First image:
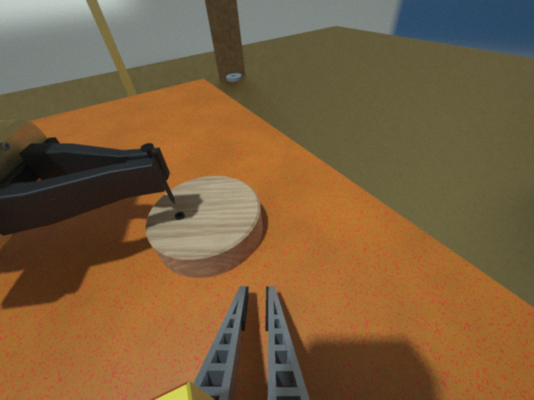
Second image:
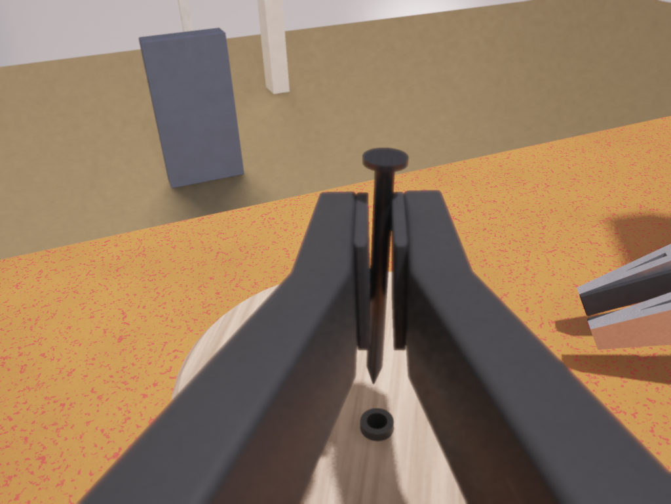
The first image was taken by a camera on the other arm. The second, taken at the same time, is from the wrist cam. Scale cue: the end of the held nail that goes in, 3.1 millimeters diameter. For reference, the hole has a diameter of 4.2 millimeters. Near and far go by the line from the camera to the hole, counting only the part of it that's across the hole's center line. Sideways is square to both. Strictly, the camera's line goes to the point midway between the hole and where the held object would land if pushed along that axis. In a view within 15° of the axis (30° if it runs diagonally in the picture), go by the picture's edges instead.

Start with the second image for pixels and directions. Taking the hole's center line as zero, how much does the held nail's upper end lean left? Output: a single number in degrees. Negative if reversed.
-2

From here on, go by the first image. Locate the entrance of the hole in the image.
x=179, y=214

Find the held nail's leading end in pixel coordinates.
x=174, y=204

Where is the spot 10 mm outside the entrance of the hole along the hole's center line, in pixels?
x=174, y=205

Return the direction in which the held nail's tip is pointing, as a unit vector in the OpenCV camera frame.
[0.05, 0.69, 0.72]

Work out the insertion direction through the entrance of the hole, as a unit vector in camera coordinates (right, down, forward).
[0.06, 0.72, 0.69]

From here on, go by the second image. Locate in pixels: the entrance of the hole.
x=377, y=420

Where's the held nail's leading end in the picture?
x=373, y=383

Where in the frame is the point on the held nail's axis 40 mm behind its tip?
x=383, y=197

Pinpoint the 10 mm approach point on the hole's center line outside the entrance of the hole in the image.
x=377, y=384

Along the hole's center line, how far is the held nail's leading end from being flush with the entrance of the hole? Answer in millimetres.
10 mm

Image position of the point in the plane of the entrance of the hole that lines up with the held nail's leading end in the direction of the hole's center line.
x=373, y=420

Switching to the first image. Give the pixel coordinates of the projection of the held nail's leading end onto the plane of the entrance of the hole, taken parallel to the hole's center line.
x=179, y=214

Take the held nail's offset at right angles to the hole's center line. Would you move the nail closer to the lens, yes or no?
Yes

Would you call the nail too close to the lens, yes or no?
No
